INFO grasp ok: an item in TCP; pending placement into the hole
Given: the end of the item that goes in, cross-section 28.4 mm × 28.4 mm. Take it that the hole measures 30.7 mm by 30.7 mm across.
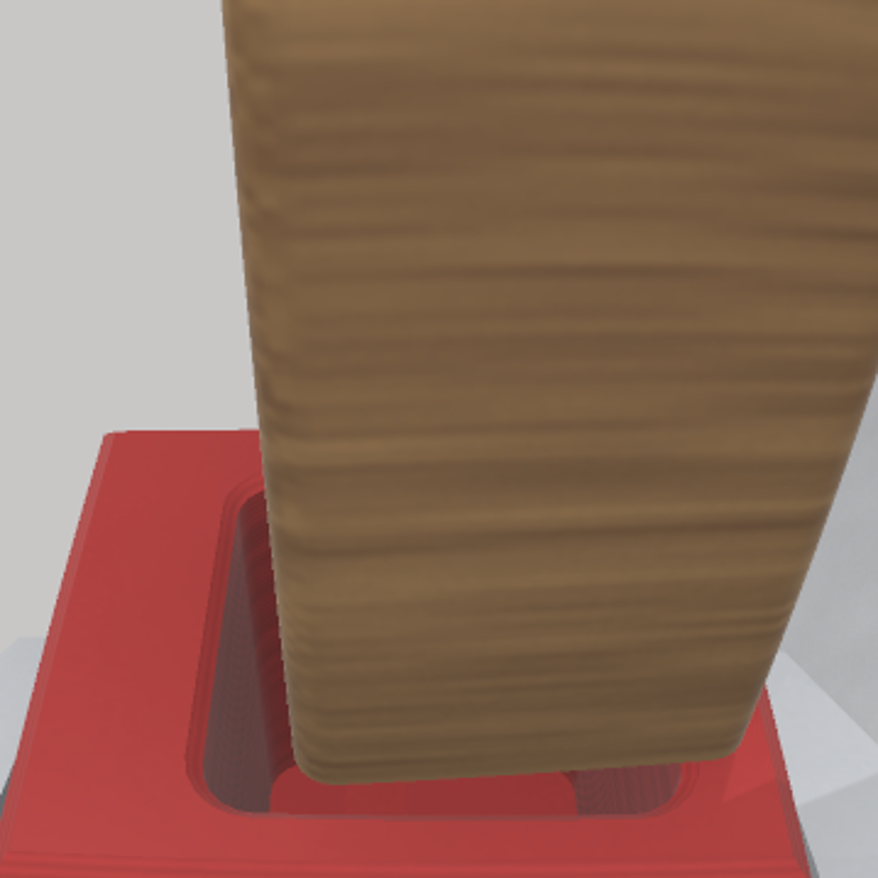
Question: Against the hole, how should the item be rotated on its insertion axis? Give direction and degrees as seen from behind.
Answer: Clockwise 4°
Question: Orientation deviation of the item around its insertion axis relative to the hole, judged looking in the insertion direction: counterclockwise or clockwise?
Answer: counterclockwise
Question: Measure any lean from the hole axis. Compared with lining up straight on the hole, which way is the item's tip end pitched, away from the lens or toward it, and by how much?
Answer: Away from the lens, 2°
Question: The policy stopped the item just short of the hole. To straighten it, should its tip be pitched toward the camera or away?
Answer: Its tip should be pitched toward the camera.
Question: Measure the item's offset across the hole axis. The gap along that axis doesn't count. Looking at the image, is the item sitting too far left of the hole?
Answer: No
